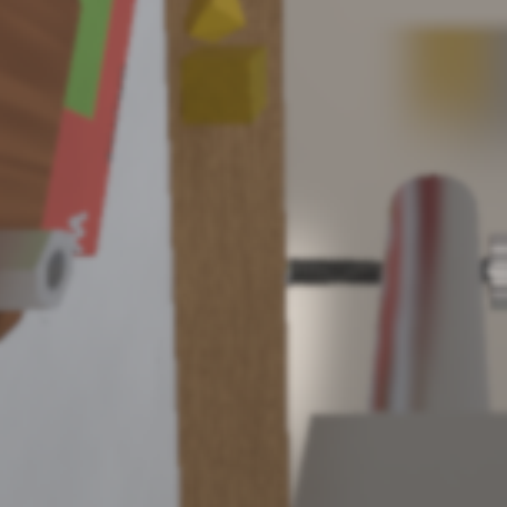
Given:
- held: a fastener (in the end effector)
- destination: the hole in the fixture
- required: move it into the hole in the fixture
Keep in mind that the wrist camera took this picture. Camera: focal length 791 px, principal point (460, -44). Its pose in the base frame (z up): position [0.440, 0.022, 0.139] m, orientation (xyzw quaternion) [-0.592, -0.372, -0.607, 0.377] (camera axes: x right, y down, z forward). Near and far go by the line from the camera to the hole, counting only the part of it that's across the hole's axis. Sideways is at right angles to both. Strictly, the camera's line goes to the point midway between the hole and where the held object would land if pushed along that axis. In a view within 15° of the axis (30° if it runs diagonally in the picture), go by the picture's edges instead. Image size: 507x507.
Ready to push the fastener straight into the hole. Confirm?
Yes. It's lined up and straight, so slide it straight in.
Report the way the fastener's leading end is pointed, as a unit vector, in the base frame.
[0.00, 0.00, -1.00]
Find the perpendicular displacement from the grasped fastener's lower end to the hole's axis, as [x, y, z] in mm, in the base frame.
[-0.5, 0.2, 0.0]
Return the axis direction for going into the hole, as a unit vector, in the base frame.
[0.00, 0.00, -1.00]
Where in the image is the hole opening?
(55, 269)
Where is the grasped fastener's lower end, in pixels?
(288, 271)
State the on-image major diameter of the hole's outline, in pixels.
44
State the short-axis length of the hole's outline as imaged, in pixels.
18
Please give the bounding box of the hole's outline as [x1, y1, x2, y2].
[45, 248, 65, 291]
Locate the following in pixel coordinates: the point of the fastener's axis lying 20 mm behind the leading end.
(409, 271)
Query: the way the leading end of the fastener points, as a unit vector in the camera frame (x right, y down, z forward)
[-1.00, -0.01, -0.02]
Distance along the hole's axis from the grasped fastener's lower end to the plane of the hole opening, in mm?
38.0 mm
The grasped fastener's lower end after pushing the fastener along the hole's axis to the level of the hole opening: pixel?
(56, 272)
